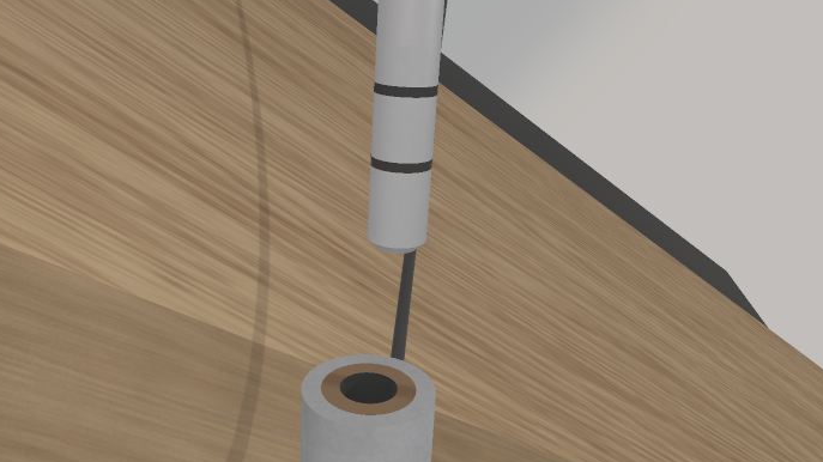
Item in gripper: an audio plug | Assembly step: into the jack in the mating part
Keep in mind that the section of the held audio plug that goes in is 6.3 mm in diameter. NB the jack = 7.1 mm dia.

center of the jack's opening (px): (368, 387)
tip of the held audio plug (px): (396, 245)
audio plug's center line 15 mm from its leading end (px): (404, 107)
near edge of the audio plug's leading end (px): (396, 253)
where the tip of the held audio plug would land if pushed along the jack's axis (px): (388, 404)
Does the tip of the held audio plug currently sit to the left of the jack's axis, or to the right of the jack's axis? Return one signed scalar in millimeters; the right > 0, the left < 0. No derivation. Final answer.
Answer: 2
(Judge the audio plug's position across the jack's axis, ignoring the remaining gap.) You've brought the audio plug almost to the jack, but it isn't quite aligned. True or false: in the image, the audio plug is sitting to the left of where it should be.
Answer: False
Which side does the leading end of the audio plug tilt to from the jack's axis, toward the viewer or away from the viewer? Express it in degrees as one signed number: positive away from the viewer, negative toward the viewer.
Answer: 1
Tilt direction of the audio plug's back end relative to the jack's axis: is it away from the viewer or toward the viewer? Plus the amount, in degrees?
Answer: 1 degree toward
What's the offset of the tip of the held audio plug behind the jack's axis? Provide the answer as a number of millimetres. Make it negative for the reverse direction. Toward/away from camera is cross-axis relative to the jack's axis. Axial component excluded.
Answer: -3
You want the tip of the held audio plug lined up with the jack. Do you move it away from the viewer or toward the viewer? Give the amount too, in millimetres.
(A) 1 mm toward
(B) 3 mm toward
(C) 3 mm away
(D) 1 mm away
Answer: C
